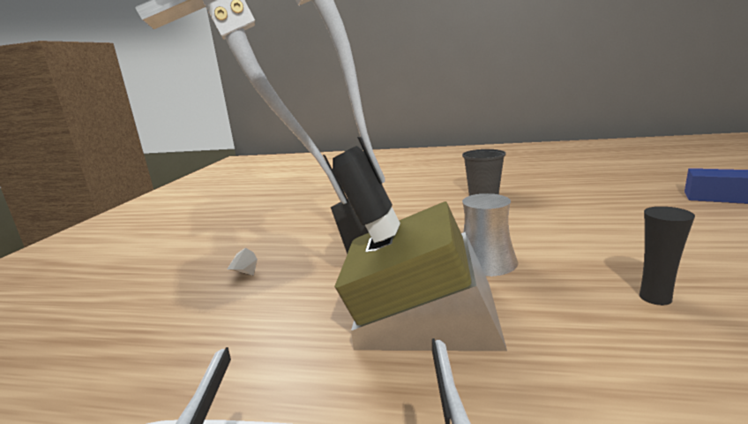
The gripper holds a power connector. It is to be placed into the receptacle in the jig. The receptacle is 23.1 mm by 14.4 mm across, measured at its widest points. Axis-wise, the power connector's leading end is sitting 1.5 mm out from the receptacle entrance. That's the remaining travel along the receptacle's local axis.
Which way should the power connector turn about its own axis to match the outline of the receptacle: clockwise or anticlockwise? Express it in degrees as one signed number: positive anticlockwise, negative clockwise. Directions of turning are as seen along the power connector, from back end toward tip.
1
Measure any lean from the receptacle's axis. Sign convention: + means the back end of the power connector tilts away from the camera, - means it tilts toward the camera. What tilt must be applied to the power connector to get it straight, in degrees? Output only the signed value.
-7
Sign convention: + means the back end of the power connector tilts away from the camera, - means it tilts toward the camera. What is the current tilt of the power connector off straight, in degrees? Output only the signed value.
+7
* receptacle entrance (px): (380, 239)
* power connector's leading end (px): (387, 233)
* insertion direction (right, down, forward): [0.44, 0.86, 0.26]
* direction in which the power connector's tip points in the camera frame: [0.46, 0.88, 0.14]
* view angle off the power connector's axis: 78 degrees
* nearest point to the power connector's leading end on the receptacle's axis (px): (379, 237)
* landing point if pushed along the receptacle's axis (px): (388, 235)
